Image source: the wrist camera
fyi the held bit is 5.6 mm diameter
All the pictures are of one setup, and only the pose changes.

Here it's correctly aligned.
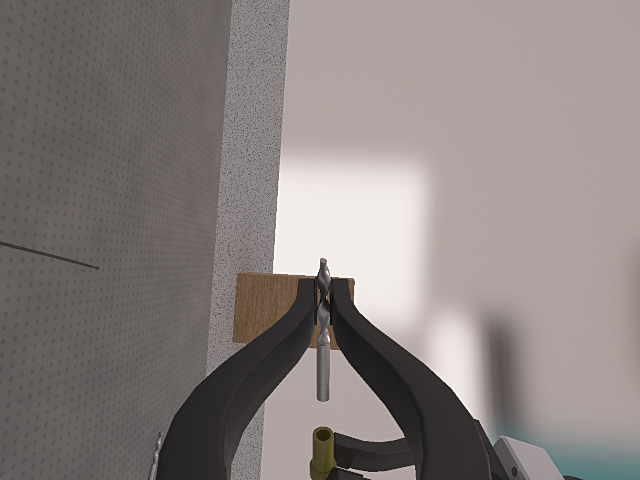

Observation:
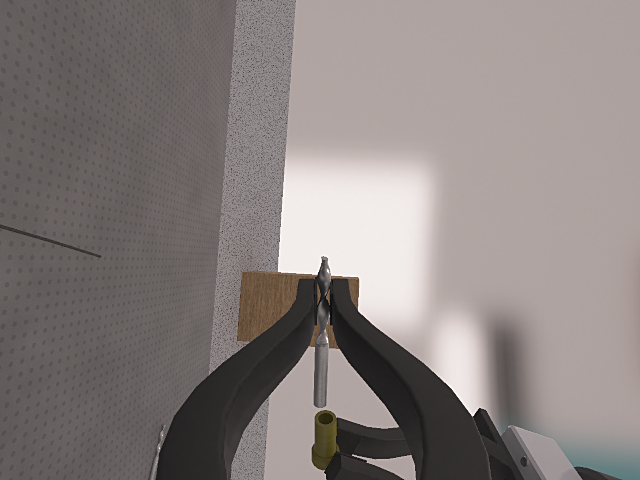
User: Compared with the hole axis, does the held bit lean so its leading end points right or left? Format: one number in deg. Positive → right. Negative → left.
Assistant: -2
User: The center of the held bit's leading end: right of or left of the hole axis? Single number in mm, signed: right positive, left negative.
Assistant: -2.4
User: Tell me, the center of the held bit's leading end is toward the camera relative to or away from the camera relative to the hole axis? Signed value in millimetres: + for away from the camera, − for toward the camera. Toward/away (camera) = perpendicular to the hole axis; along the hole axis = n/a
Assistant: -2.3
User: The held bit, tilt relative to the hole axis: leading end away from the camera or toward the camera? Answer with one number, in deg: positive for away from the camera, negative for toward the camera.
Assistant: -5

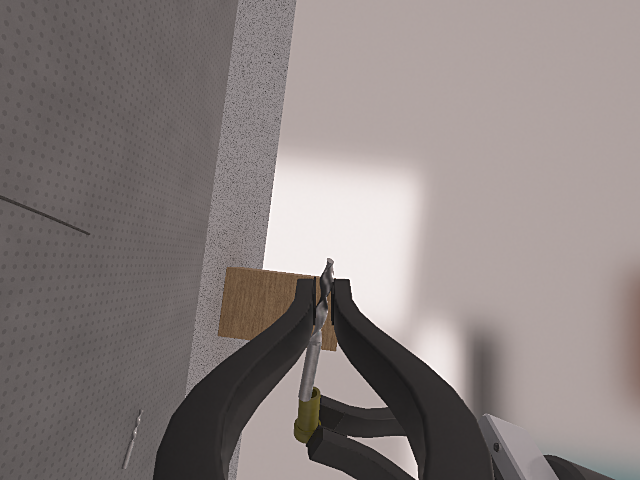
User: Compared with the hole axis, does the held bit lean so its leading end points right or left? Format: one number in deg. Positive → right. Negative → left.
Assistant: -6
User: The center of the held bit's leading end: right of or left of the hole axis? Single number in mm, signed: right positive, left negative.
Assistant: -2.2
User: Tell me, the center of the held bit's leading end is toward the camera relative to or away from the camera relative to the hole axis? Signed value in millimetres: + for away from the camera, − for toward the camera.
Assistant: -6.1
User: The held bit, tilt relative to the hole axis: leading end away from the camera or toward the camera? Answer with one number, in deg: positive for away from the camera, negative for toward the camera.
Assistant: 0

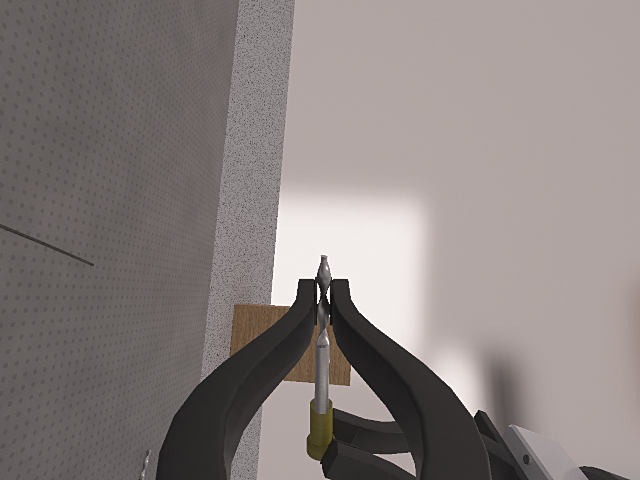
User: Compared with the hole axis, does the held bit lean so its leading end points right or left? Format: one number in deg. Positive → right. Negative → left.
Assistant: 0
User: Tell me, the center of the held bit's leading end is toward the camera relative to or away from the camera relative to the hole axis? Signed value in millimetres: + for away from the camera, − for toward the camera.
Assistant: -5.2
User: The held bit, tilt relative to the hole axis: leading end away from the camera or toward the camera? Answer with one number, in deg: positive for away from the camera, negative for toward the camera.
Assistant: -6

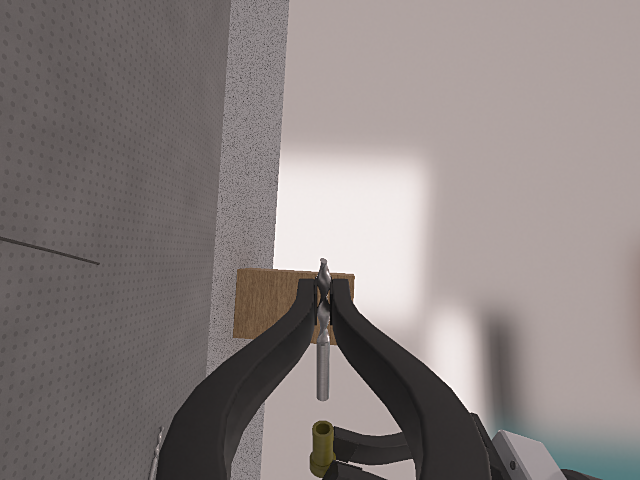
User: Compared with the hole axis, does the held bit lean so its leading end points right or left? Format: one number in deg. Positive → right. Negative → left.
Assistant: 0
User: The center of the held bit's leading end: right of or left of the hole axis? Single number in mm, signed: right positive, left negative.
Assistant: 0.0
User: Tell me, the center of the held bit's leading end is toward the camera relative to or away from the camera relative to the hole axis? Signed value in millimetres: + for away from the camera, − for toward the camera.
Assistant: -1.2
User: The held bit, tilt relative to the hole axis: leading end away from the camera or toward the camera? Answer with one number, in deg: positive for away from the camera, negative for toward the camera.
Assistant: 0

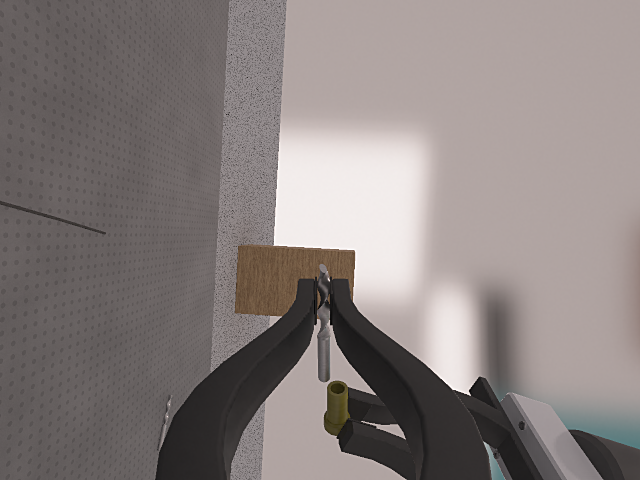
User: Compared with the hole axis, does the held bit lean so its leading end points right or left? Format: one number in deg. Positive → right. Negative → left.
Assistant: 0
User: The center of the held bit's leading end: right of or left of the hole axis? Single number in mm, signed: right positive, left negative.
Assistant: -6.2
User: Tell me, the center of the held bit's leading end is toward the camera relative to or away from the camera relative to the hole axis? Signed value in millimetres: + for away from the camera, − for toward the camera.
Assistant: 3.3
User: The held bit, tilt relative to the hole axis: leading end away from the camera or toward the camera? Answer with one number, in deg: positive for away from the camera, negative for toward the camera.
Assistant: 11
